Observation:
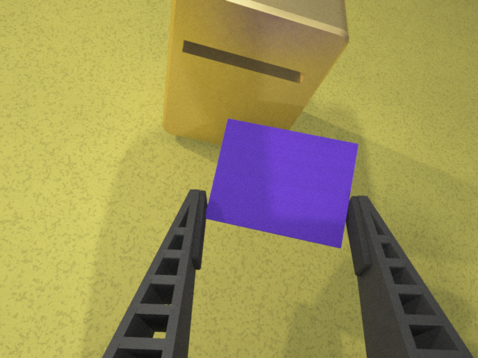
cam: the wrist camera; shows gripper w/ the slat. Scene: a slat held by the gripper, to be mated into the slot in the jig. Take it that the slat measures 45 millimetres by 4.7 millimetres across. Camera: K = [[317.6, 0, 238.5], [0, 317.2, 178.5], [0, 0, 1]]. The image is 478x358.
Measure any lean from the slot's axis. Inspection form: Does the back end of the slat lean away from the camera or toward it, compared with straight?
The back end leans 19° away from the camera.
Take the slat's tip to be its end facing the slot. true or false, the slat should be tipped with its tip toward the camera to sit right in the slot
false
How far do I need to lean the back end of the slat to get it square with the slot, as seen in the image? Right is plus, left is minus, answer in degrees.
8°
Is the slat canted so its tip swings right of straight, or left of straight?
Right
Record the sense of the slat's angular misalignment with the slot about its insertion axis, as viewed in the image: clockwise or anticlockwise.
anticlockwise
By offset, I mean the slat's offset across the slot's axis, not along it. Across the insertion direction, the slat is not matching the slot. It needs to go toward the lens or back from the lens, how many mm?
Toward the lens, 8.4 mm.
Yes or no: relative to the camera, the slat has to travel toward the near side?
Yes
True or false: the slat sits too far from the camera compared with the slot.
True
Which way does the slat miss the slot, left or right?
right
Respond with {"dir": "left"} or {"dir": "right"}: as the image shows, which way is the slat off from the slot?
{"dir": "right"}
